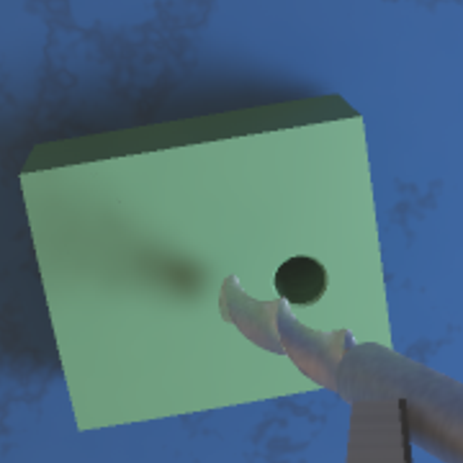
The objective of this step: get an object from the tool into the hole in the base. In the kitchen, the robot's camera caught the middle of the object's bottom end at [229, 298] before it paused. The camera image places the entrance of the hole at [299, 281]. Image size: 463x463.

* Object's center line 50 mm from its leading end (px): [344, 363]
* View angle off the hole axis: 21.2 deg
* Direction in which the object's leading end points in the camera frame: [-0.42, -0.05, 0.90]
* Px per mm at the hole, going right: 4.9
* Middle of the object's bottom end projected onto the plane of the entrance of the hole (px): [227, 287]
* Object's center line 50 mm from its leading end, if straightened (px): [255, 413]
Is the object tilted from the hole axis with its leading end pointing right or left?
Left
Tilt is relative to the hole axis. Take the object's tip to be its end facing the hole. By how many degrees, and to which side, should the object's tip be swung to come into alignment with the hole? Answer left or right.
17.7 degrees, right
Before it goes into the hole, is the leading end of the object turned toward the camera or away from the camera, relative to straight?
away
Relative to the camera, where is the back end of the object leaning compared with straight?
Toward the camera
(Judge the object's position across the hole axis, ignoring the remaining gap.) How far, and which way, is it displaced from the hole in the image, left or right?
14.3 mm left
